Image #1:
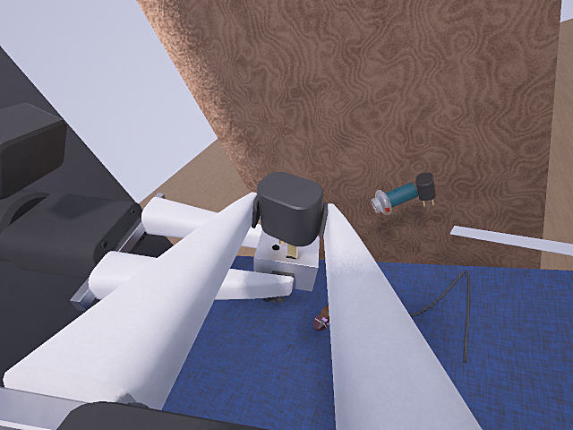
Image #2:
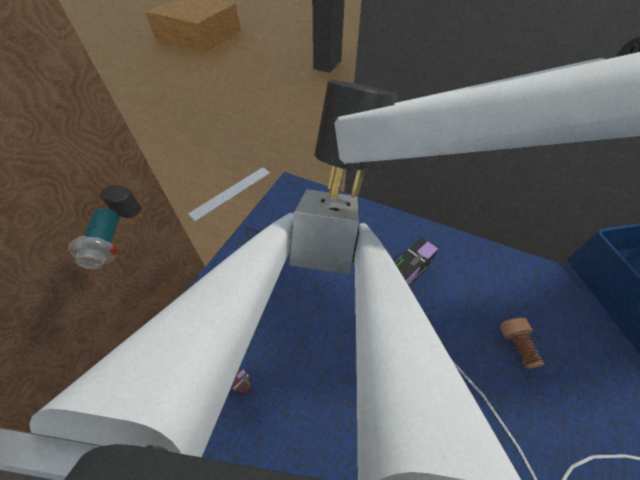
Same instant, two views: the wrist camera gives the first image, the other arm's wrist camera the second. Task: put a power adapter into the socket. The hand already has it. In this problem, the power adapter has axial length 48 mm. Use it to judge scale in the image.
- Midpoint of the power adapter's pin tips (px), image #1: [290, 245]
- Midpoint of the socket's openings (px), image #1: [284, 248]
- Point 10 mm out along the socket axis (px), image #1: [286, 238]
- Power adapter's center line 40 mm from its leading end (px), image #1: [289, 199]
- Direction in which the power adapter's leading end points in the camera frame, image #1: [0.02, 0.71, 0.70]
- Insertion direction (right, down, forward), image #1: [-0.09, 0.75, 0.65]
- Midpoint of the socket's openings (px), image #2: [335, 205]
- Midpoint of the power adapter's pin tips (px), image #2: [338, 194]
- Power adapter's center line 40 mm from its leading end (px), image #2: [359, 106]
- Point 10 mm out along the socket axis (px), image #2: [338, 185]
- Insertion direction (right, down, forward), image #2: [-0.12, 0.91, 0.40]
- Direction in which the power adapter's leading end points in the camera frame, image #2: [-0.19, 0.85, 0.49]
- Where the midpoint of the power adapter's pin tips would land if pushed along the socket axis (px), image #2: [337, 203]
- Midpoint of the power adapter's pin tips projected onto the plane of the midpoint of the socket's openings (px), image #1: [289, 250]
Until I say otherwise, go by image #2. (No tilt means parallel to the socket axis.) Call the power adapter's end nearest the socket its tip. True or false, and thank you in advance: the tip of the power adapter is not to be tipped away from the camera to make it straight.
True
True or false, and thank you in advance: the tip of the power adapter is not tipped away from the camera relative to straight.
False
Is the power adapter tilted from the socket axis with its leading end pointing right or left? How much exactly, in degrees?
Left, 5°
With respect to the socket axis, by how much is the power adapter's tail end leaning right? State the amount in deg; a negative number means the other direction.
5
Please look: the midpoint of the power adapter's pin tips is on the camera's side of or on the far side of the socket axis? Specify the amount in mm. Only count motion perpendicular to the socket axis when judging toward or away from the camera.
Far side, 3.4 mm
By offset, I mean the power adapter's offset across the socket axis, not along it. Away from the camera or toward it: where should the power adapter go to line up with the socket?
Toward it
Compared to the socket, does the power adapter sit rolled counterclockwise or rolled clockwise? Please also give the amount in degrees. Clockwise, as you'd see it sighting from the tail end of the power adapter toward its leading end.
Clockwise, 23°
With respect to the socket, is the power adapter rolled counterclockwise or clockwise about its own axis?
Clockwise
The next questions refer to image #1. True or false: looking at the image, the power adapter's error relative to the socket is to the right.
True
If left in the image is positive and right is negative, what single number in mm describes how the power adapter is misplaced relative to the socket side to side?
-3.4 mm
